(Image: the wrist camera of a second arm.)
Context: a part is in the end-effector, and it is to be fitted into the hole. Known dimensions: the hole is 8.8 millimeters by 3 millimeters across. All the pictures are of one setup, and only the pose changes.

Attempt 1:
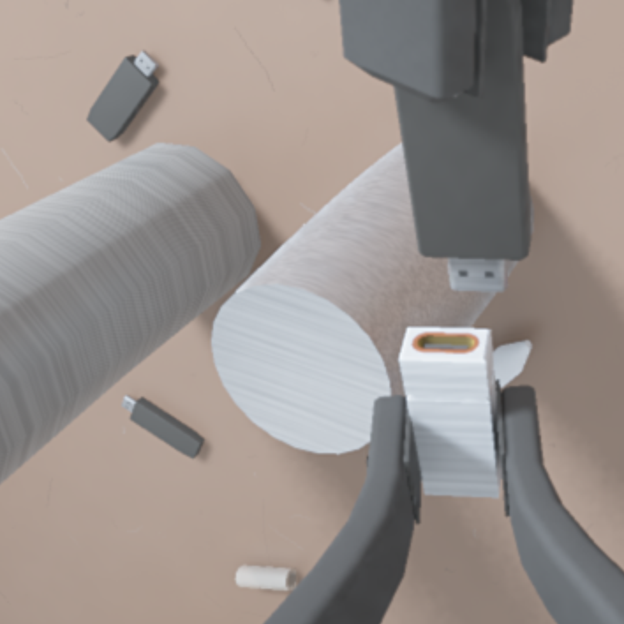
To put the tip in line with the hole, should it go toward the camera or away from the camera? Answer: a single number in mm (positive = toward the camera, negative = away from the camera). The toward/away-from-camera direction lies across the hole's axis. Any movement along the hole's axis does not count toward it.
-1
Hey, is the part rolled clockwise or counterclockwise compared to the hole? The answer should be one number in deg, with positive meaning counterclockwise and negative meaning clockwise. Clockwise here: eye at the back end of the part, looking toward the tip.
-1.5
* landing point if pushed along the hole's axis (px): [485, 344]
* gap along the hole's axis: 11 mm

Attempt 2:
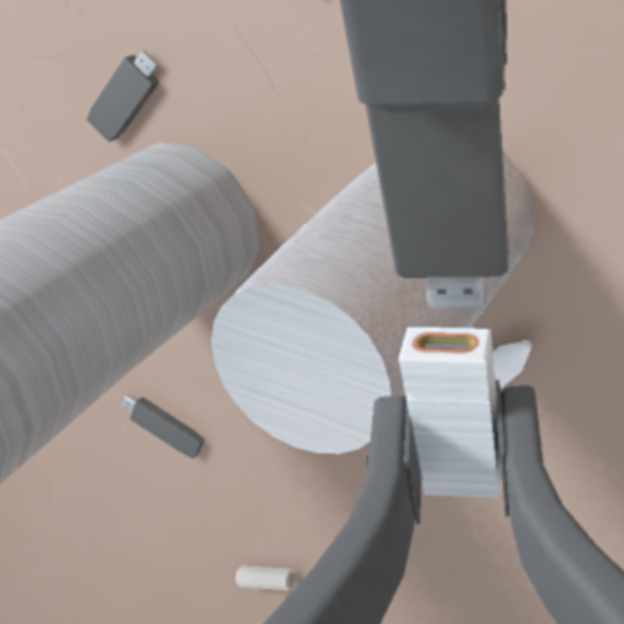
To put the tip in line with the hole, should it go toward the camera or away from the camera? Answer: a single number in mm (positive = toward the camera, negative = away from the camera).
-3
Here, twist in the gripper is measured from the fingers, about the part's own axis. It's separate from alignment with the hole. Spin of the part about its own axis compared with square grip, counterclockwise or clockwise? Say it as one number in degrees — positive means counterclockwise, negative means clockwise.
0.0
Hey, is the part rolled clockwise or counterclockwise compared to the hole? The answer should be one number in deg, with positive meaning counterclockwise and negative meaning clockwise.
3.5
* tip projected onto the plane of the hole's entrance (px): [464, 355]
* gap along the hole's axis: 10 mm

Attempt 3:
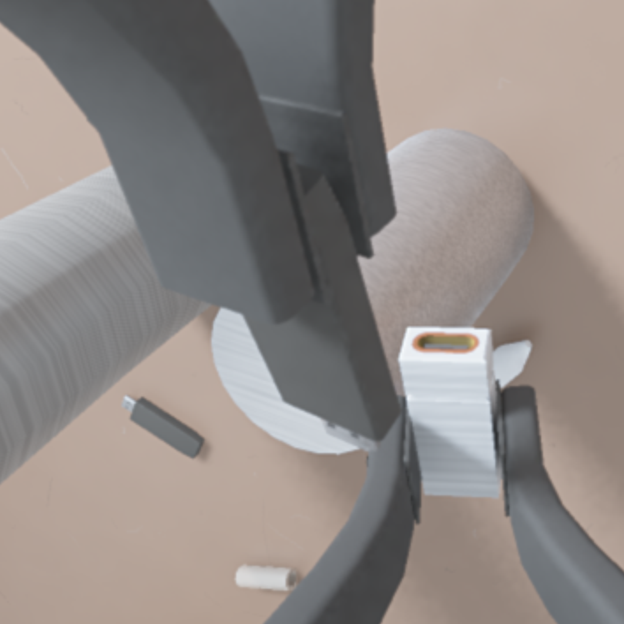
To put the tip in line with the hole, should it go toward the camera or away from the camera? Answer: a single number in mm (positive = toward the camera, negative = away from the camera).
-17
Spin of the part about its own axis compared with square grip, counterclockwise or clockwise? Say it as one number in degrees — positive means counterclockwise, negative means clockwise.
0.3
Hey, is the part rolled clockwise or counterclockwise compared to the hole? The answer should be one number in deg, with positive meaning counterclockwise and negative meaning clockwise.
-21.4
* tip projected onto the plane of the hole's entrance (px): [356, 448]
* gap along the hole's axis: 2 mm

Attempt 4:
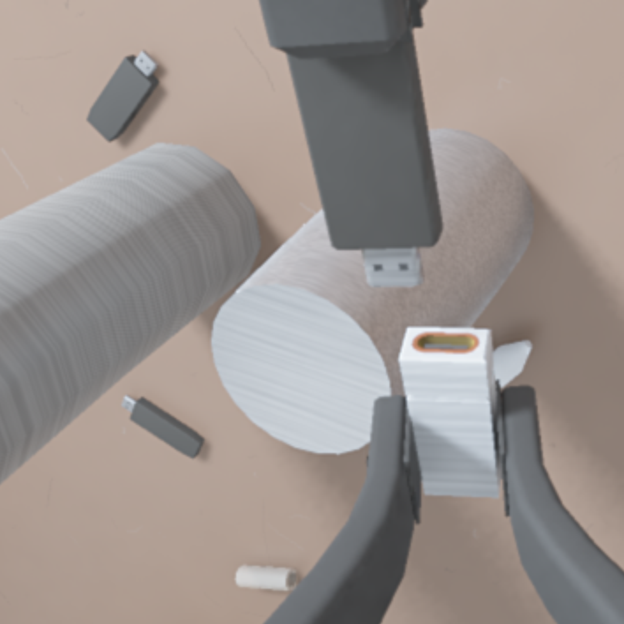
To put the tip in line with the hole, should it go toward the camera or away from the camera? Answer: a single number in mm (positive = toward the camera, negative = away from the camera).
1
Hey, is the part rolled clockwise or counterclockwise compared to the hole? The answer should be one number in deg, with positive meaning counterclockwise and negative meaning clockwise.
0.0
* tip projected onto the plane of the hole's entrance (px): [407, 343]
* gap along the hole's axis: 12 mm

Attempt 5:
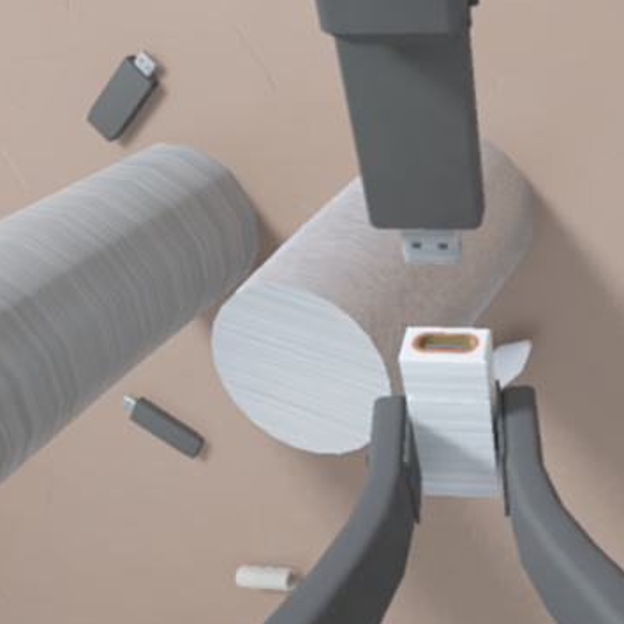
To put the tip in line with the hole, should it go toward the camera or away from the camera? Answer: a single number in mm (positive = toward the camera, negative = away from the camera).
0
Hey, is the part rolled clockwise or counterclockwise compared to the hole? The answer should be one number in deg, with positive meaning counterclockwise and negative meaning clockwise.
0.0
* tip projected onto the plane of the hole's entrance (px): [445, 342]
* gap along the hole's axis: 16 mm

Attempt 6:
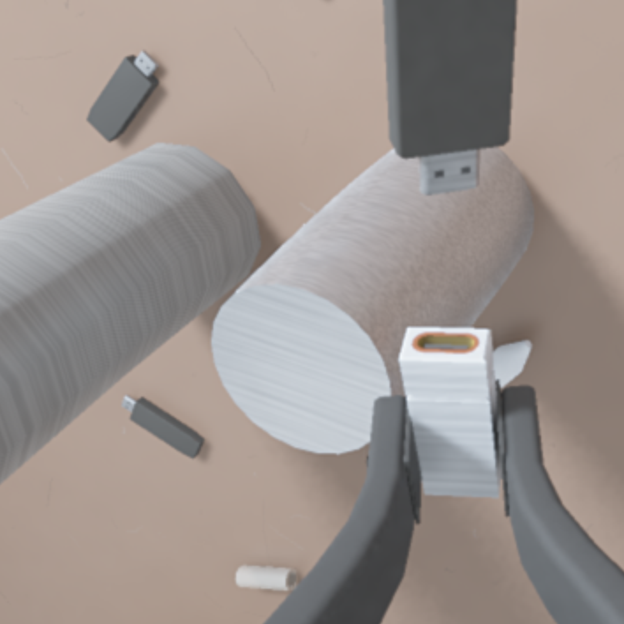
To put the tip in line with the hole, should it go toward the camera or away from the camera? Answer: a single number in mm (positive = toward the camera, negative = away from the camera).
3
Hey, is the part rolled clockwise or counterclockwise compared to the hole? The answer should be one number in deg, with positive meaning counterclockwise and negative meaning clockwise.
25.0
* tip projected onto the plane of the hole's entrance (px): [465, 327]
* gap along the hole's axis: 26 mm

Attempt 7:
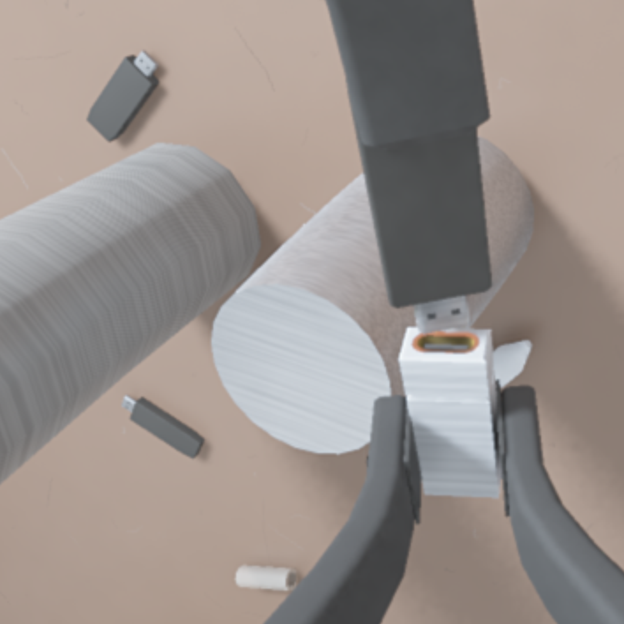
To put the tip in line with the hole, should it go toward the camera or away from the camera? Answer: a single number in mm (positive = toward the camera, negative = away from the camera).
1
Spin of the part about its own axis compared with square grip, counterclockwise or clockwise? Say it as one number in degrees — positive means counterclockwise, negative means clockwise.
0.0
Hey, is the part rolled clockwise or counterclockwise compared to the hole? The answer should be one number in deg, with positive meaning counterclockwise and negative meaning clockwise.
17.8
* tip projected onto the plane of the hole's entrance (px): [446, 336]
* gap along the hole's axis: 2 mm
